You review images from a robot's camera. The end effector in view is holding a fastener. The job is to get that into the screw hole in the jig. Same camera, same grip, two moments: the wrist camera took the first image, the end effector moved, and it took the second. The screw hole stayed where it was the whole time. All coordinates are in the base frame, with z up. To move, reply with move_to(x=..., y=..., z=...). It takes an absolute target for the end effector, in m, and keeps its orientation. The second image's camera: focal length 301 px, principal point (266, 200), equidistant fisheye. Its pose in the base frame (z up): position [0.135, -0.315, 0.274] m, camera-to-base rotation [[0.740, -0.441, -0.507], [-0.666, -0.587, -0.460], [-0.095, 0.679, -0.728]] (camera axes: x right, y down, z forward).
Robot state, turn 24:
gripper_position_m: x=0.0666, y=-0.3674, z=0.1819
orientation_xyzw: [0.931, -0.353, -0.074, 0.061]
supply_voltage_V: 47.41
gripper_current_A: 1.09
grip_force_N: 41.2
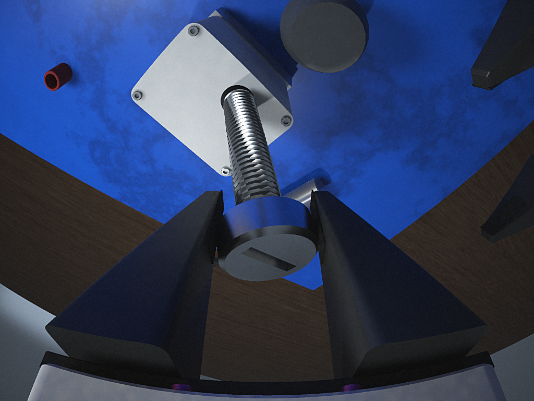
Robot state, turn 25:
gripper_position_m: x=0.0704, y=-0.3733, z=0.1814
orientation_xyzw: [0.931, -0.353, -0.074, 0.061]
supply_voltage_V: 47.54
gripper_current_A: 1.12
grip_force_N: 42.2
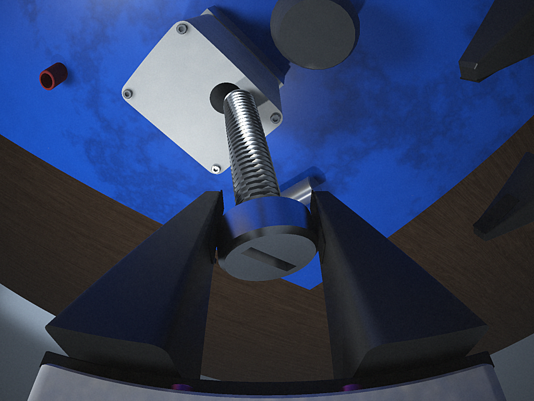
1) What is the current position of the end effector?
x=0.0704, y=-0.3733, z=0.1814
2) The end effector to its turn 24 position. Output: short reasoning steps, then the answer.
Now at x=0.0704, y=-0.3733, z=0.1814
Move by x=-0.0038, y=0.0059, z=0.0005
x: 0.0704 - 0.0038 = 0.0666
y: -0.3733 + 0.0059 = -0.3674
z: 0.1814 + 0.0005 = 0.1819
Answer: move_to(x=0.0666, y=-0.3674, z=0.1819)
